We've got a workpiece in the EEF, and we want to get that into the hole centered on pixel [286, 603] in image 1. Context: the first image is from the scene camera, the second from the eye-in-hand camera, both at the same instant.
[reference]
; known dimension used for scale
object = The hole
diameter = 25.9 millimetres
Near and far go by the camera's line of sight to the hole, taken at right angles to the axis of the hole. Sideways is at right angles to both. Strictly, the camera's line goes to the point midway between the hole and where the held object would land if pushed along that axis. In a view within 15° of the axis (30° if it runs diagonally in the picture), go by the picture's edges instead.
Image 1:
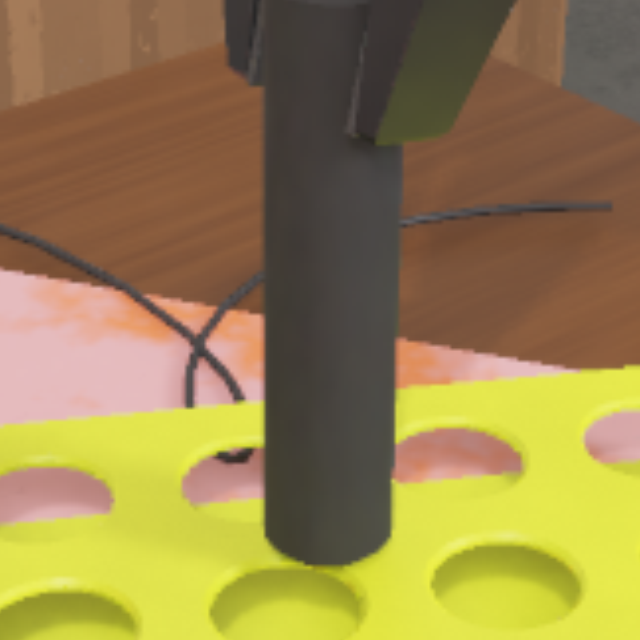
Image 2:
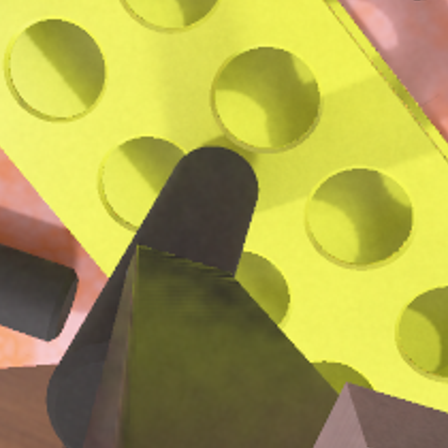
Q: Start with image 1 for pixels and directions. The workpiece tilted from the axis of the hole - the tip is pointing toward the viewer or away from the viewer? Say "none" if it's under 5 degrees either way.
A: none

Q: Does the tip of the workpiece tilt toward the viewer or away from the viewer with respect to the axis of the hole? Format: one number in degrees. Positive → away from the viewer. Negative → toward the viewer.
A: 0.0

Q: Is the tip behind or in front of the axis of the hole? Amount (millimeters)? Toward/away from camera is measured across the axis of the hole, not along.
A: behind, 16.2 mm

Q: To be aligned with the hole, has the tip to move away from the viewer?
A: no

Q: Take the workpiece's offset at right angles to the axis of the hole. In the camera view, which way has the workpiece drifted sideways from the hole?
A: To the right
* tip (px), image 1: (327, 536)
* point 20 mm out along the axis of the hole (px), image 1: (286, 506)
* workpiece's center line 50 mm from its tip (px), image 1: (331, 288)
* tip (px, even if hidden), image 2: (215, 186)
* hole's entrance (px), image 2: (149, 185)
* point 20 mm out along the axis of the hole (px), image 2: (132, 212)
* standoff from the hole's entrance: 2.2 mm
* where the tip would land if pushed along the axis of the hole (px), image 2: (216, 183)
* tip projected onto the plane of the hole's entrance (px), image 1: (327, 546)

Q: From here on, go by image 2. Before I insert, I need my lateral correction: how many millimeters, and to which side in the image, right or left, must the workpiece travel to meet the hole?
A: 14.9 mm, left

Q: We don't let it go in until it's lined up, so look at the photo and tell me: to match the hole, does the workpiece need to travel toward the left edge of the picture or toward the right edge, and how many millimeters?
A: Toward the left edge, 14.9 mm
